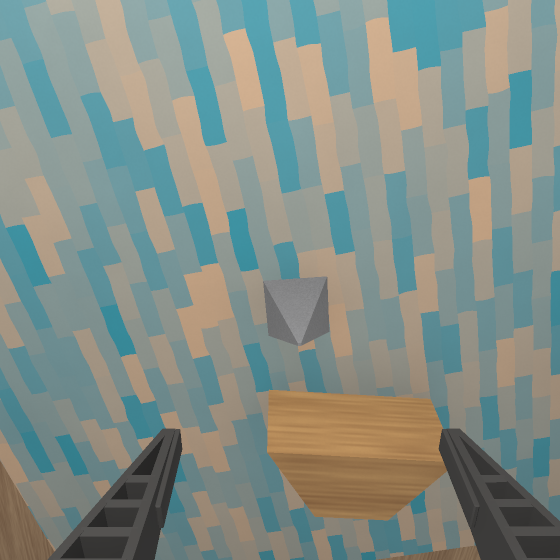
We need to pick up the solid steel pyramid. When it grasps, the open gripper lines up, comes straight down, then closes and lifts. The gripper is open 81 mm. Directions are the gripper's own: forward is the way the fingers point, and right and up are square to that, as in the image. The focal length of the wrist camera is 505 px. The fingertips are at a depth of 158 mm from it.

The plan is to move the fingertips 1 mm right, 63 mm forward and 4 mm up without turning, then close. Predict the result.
It's held firmly, and lifts cleanly.

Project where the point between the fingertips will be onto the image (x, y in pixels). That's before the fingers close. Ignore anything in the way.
(304, 325)

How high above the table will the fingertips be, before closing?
24 mm
